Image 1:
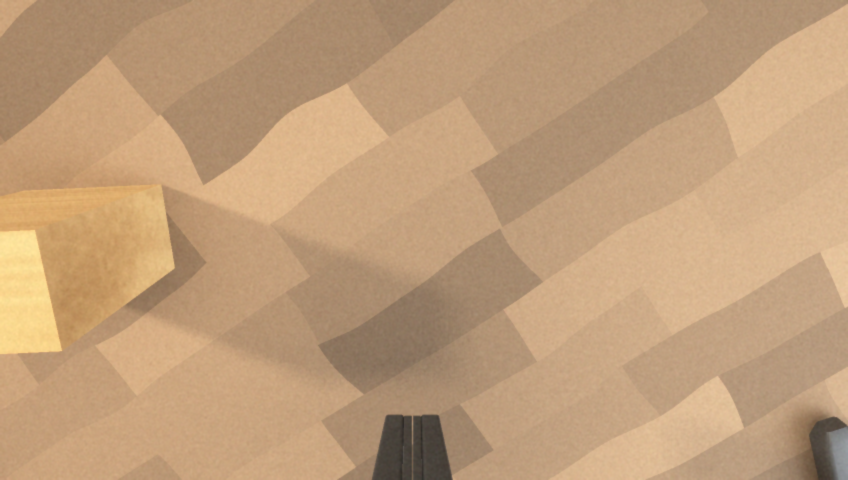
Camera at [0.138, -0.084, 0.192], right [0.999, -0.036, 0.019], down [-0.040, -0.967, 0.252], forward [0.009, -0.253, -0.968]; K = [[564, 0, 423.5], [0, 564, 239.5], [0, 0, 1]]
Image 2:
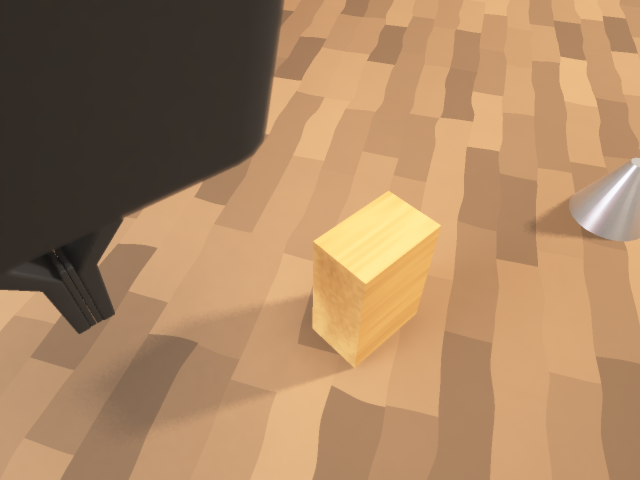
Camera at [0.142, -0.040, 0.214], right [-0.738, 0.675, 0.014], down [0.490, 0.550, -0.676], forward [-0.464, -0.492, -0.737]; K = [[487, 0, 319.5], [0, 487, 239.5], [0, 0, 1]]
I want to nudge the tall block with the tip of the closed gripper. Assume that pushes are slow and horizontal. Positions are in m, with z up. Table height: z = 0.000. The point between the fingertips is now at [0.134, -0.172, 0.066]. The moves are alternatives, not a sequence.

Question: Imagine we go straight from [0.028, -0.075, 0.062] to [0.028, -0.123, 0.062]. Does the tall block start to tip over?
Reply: Yes.

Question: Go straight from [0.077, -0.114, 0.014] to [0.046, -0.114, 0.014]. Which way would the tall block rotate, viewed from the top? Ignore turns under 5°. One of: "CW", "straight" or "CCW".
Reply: CCW

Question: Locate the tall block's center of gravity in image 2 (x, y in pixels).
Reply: [371, 281]

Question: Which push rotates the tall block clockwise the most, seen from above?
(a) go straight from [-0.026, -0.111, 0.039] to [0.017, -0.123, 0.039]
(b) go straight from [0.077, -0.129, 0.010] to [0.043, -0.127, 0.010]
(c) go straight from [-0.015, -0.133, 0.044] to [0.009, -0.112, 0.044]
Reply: (c)
